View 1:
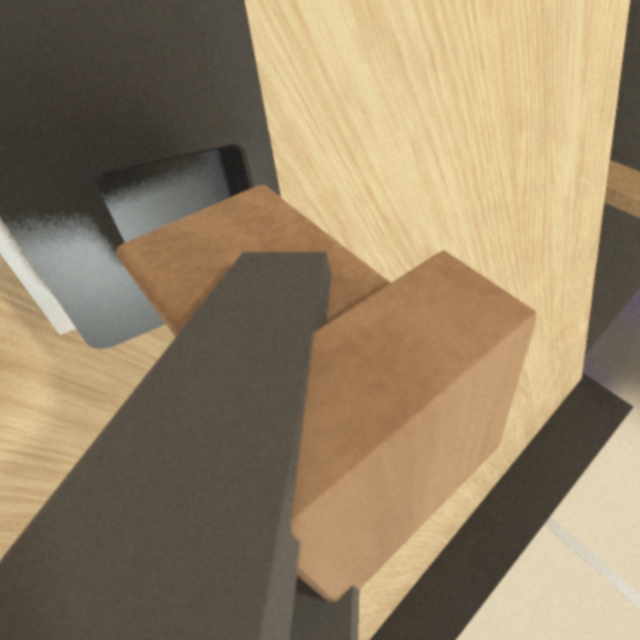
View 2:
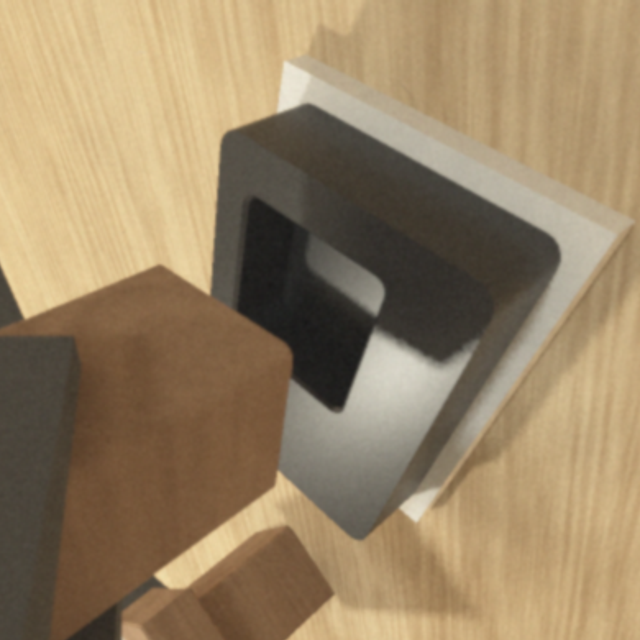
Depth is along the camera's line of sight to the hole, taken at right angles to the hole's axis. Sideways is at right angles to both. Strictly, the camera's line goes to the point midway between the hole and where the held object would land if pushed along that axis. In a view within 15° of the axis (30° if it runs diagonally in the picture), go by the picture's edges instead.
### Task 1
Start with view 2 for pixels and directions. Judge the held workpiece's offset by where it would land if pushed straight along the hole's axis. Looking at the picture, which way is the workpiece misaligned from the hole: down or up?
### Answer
Down
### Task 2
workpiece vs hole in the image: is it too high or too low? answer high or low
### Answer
low
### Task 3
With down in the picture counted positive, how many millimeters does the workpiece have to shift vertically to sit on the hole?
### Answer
-4.3 mm
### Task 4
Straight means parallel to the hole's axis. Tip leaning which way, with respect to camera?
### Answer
Away from the camera.
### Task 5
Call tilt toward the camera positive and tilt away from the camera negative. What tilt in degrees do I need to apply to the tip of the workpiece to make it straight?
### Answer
+2°
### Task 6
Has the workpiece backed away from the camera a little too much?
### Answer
No
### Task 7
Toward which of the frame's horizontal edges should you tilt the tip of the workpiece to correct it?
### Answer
Toward the top edge
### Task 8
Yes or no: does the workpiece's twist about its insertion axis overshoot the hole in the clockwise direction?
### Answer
No
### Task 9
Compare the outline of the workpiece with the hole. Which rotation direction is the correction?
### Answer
Clockwise
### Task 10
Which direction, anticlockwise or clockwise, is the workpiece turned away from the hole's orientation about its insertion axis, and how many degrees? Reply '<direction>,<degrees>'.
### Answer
anticlockwise,7
